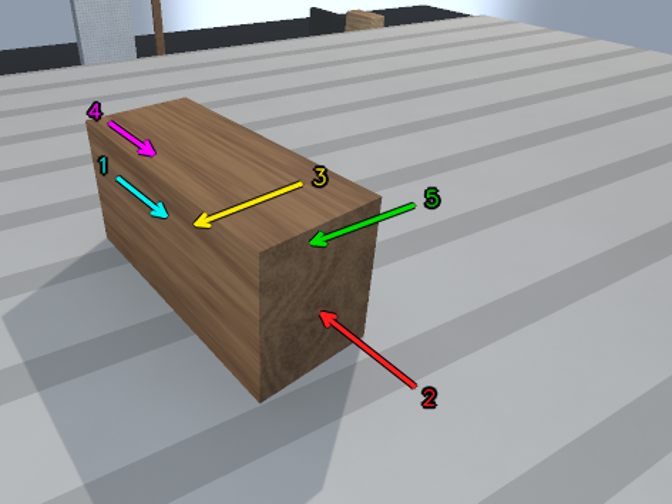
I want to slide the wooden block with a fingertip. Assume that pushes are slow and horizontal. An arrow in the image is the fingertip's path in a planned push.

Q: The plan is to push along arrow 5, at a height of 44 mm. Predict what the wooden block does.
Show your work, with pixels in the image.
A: The push goes from [413, 205] to [312, 242].
In the image, it goes mostly left.
The center of mass is at [215, 221]. Projected to the push's height, it's at [214, 195].
The push's line passes below the center of mass.
Pushing left, below the center of mass, turns it clockwise.
Answer: It slides, and turns clockwise by about 15° (seen from above).
